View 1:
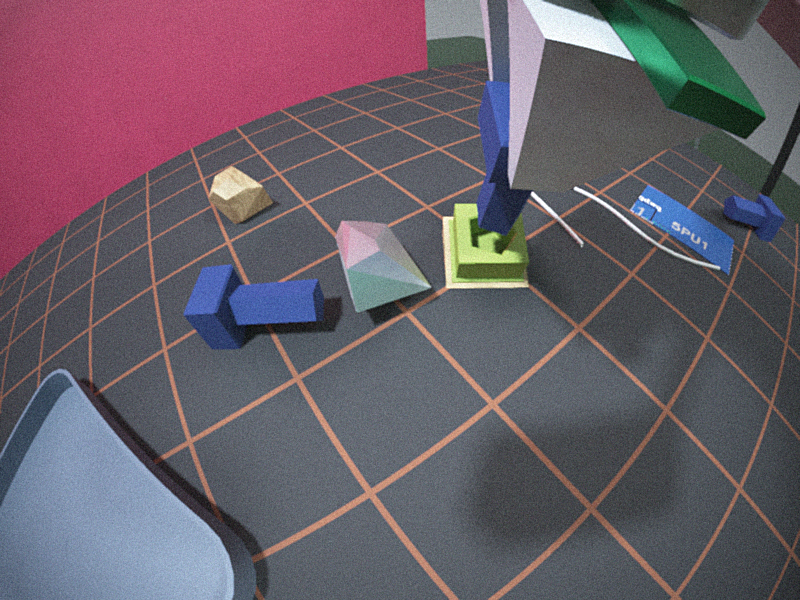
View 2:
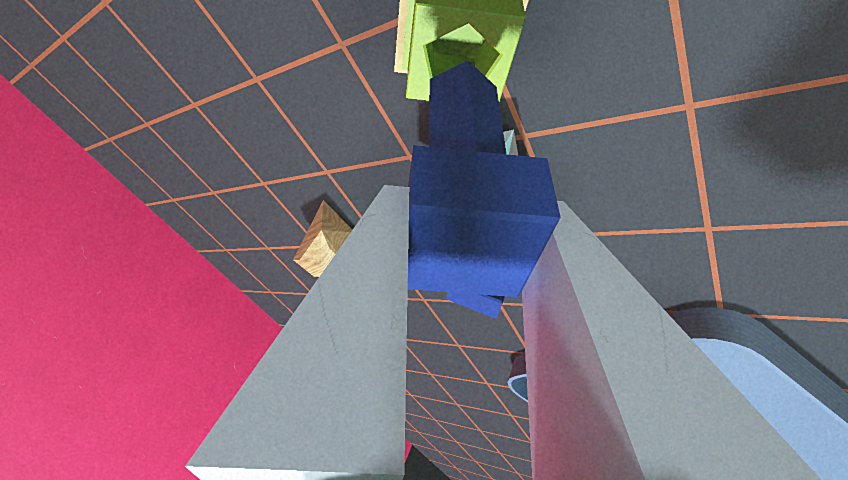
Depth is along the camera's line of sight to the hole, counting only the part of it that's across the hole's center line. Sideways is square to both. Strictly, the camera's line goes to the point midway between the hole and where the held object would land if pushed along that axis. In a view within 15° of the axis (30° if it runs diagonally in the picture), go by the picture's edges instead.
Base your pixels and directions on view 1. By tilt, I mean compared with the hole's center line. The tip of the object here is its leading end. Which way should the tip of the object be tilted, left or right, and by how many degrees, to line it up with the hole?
Right, 3 degrees
